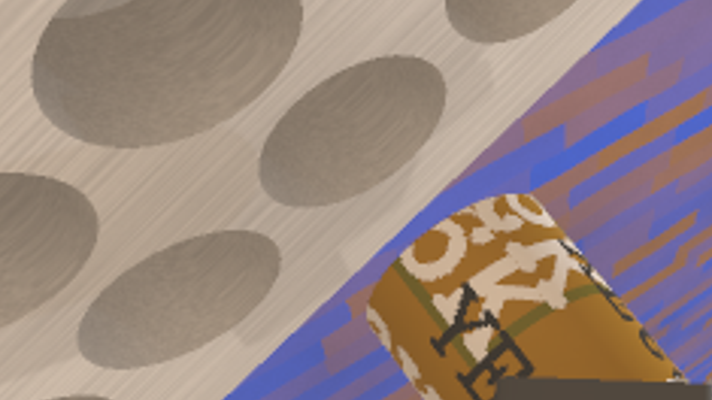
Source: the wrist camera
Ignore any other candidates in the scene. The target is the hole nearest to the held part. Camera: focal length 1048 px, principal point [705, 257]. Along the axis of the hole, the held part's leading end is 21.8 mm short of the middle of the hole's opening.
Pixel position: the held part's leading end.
[456, 263]

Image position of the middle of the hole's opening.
[357, 134]

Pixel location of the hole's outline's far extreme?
[389, 176]

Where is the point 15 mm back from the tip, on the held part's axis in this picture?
[526, 352]

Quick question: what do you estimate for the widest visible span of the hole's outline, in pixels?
212 px

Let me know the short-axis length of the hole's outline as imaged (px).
116 px

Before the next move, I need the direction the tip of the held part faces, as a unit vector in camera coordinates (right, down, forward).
[-0.64, -0.72, 0.27]

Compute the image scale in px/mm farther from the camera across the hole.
4.3

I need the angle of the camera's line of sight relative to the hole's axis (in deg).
58°

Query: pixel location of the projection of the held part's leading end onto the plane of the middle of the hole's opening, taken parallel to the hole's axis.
[362, 144]

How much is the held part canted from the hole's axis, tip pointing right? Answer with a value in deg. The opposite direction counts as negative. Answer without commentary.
0

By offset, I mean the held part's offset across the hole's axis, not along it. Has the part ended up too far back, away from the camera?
Yes

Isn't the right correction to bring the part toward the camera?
Yes
